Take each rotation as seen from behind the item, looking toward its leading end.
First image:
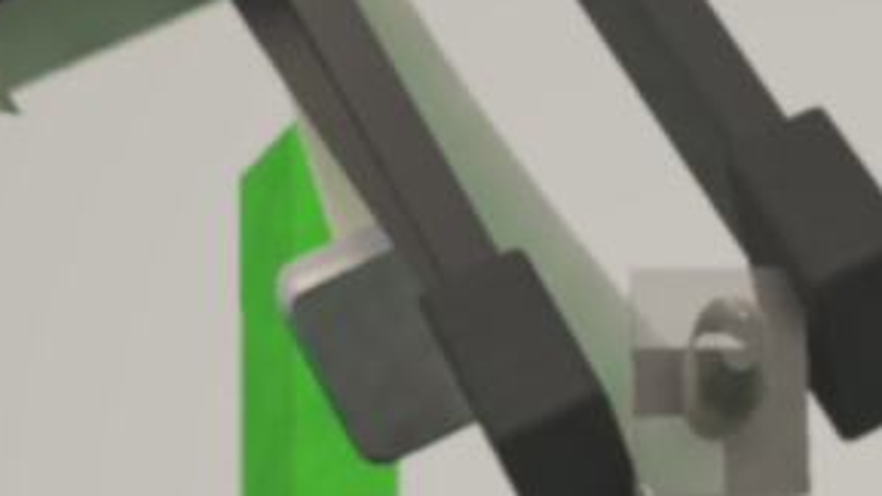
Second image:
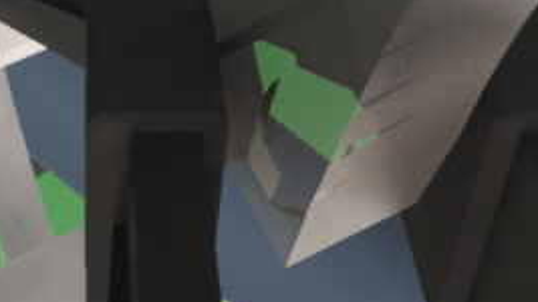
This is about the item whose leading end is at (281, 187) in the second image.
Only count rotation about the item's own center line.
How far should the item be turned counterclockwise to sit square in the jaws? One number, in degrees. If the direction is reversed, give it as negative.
-26
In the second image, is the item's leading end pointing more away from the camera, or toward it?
away
